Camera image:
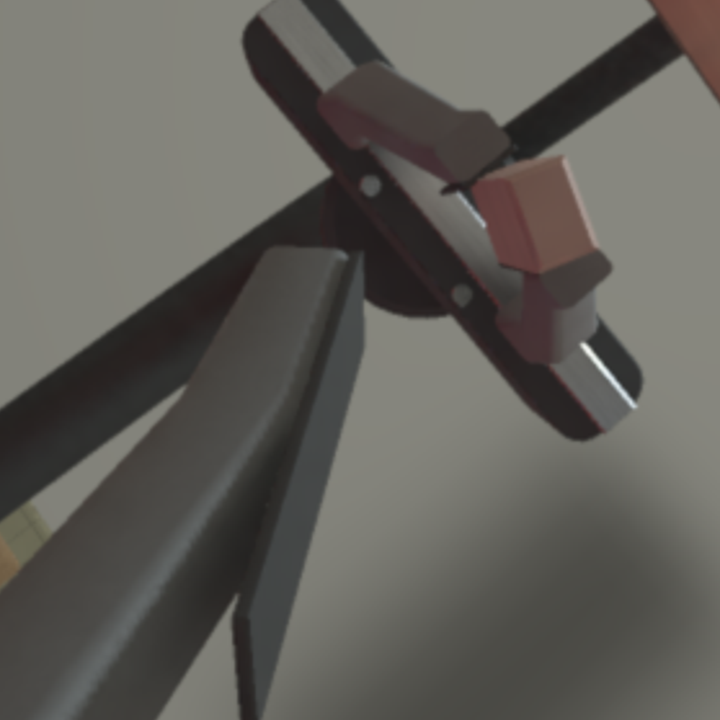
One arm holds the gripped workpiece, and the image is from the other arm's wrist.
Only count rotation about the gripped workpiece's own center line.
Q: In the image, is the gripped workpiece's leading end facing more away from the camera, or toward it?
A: toward
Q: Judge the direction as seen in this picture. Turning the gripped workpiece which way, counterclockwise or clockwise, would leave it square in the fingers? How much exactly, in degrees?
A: counterclockwise, 19°
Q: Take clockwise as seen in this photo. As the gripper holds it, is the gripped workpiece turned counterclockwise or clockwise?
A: clockwise
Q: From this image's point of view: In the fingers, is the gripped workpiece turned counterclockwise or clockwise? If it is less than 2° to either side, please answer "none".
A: clockwise
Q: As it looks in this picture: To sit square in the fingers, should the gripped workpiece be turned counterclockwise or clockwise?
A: counterclockwise
